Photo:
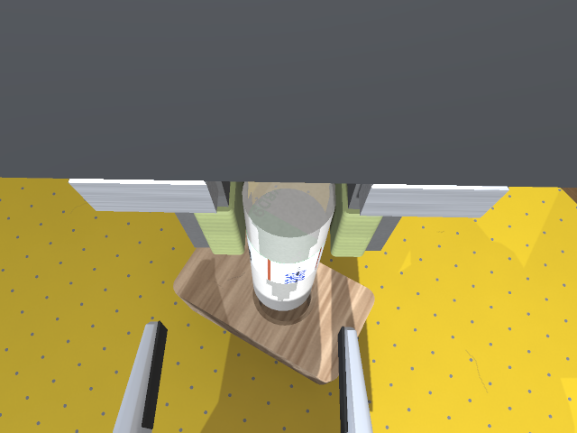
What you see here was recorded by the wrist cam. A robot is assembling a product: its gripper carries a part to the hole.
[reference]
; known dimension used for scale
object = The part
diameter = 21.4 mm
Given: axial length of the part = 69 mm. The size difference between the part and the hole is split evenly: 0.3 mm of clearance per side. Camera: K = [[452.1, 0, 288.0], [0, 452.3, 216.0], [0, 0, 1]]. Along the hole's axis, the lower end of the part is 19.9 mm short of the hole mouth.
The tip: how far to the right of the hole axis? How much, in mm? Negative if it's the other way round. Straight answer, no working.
-0.7
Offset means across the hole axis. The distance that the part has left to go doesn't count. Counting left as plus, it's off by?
0.7 mm
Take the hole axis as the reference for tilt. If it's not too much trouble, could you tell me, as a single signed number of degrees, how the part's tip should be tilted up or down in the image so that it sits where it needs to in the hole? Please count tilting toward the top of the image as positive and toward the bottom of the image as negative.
+2°
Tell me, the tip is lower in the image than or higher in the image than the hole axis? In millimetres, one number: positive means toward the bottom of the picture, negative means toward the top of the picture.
+0.7
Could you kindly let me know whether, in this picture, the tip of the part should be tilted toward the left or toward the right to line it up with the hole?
The tip should be tilted toward the right.
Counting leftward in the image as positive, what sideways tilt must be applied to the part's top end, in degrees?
2°
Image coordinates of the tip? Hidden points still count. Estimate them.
(282, 282)
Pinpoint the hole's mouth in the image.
(284, 293)
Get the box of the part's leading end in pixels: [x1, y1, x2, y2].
[256, 257, 308, 308]
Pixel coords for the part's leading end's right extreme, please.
(309, 282)
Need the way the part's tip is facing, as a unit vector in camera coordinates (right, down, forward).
[-0.03, 0.42, 0.91]
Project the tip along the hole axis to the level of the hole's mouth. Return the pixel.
(282, 294)
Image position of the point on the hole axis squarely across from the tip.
(284, 280)
